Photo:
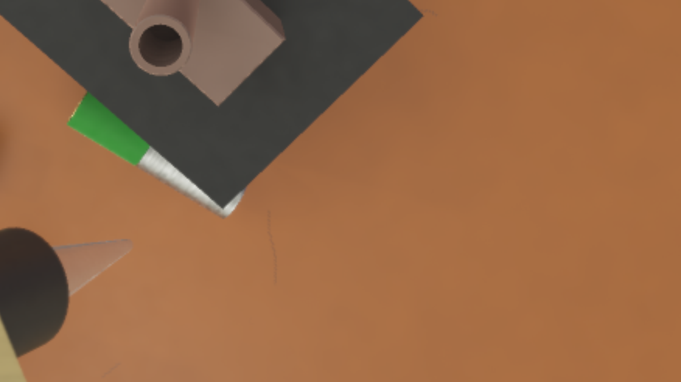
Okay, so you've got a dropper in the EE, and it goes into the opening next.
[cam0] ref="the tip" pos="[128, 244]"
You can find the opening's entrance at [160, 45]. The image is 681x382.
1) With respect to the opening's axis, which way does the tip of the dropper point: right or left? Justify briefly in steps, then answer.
Tip at [128, 244]
20 mm back along its center line: [33, 282]
If it were straight, that would be at [108, 327]
The difference has a component of 84.5 px left
At about 8.79 px/mm, that's 84.5 / 8.79 = 9.6 mm
Its tail end leans asin(9.6 / 20) = 29° that way, so its tip points right
=> right
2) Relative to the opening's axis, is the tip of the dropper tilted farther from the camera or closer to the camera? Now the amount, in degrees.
farther, 6 degrees
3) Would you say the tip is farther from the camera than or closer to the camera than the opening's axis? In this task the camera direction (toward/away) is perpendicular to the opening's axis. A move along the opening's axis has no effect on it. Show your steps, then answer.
Tip at [128, 244], opening at [160, 45]
Gap along the axis ≈ 65.2 mm
Pushed straight in, it lands at [162, 96]
Its miss has a component of 48.8 px farther from the camera
Scale that way ≈ 4.65 px/mm
Offset = 48.8 / 4.65 = 10.5 mm
=> farther
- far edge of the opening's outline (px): [155, 66]
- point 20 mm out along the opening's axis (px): [152, 73]
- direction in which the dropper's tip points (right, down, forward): [0.44, -0.03, 0.90]
